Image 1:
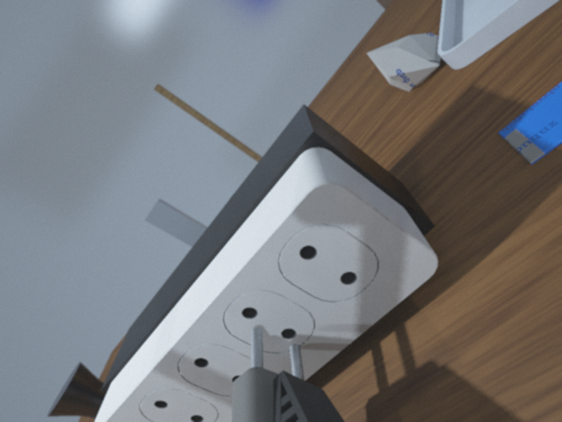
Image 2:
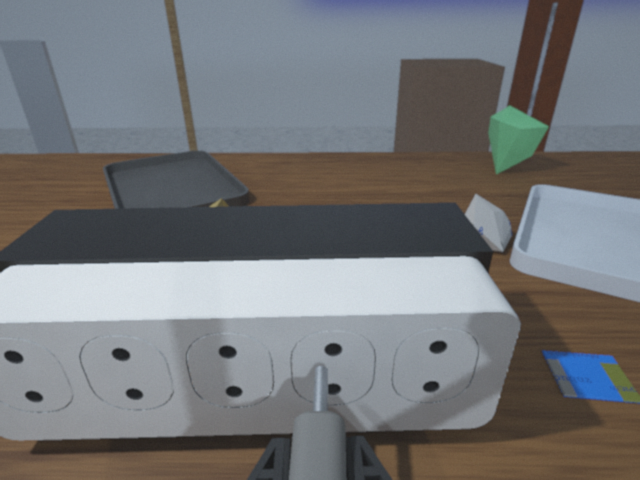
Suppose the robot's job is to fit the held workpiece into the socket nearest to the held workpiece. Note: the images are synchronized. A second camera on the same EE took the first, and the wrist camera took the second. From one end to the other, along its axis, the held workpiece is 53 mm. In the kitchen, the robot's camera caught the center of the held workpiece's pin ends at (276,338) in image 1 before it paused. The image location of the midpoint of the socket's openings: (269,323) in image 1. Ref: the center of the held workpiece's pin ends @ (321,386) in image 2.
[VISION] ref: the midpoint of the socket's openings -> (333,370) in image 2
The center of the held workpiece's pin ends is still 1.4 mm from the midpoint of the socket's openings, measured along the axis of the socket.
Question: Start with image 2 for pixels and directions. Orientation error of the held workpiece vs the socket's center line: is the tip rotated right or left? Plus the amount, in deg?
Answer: 3 deg right
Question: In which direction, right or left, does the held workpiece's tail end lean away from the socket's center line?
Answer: left
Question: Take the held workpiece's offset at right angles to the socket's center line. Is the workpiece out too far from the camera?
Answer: Yes
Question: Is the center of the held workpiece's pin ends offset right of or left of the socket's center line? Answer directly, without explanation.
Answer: left
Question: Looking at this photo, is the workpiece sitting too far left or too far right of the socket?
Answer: It's sitting too far left.
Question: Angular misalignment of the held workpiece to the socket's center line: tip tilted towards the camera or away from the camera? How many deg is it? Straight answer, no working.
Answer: 6 deg towards
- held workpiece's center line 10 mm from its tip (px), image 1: (277,362)
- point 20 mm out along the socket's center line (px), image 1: (269,368)
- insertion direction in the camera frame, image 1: [-0.02, -0.49, 0.87]
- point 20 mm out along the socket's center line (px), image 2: (336,420)
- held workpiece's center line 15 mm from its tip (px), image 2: (320,427)
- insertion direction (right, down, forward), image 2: [-0.02, -0.49, 0.87]
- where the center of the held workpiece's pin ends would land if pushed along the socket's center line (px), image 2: (321,383)
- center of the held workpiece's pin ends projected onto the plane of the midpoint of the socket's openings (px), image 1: (276,336)
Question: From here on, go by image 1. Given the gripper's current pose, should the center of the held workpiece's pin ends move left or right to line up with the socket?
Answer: left
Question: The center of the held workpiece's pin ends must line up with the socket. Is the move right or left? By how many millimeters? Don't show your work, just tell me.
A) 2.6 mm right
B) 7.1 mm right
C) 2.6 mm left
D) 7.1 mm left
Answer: C
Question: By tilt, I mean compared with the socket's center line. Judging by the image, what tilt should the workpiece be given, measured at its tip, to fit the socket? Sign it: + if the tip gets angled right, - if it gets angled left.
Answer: 3°
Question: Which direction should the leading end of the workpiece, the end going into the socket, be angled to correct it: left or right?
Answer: right
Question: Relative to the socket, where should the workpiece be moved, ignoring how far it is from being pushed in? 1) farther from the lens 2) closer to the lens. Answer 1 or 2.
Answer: 2
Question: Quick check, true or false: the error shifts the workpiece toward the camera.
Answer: False
